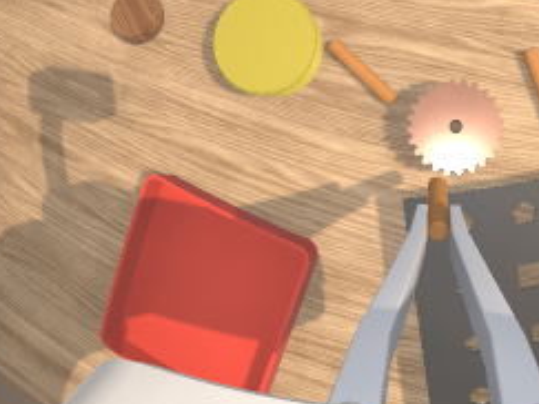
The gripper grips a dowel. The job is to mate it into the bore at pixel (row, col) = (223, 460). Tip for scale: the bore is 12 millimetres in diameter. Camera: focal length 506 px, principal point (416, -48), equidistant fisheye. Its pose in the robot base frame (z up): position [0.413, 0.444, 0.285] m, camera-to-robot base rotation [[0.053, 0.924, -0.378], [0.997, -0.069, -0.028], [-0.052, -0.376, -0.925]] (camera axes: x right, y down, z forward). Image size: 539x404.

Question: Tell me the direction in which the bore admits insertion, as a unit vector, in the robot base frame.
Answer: [0.00, 0.00, -1.00]
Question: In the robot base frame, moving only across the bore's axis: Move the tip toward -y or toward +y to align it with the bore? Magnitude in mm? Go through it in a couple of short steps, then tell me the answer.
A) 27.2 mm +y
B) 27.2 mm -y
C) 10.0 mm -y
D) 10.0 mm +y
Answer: Move to the right ≈ 11.1 mm, along [0.05, 1.00, 0.00]
Move toward the bottom of the picture ≈ 21.5 mm, along [1.00, -0.05, 0.00]
y: 11.1 × 1.0 + 21.5 × -0.05 = 10.0 mm
Answer: D
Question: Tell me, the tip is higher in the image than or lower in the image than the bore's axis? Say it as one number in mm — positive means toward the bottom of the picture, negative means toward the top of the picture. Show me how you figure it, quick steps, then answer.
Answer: Tip at (437, 183), bore at (460, 223)
Gap along the axis ≈ 8.8 mm
Pushed straight in, it lands at (437, 182)
Its miss has a component of 41.4 px toward the top of the picture
Scale that way ≈ 1.92 px/mm
Offset = 41.4 / 1.92 = 21.6 mm
Answer: -21.6
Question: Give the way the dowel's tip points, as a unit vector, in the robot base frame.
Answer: [-0.34, 0.00, -0.94]
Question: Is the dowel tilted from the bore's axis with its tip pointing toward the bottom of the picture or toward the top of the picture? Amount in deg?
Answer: up, 20 degrees
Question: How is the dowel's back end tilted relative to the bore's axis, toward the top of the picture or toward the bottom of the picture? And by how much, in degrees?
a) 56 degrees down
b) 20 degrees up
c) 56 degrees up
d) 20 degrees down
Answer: d
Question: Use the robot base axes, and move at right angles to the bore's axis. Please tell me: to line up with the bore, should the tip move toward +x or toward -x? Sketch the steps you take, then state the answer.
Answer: Move to the right ≈ 11.1 mm, along [0.05, 1.00, 0.00]
Move toward the bottom of the picture ≈ 21.5 mm, along [1.00, -0.05, 0.00]
x: 11.1 × 0.05 + 21.5 × 1.0 = 22.1 mm
Answer: +x
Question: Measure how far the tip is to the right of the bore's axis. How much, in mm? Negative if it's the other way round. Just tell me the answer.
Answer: -11.1
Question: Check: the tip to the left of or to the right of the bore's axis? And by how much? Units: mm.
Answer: left, 11.1 mm
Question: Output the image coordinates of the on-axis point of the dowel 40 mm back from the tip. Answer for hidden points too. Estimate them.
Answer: (437, 222)
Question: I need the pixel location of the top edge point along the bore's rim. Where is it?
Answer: (460, 212)
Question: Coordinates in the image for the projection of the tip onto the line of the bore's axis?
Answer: (460, 226)
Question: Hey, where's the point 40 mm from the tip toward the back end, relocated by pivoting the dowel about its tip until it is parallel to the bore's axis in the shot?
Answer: (436, 190)
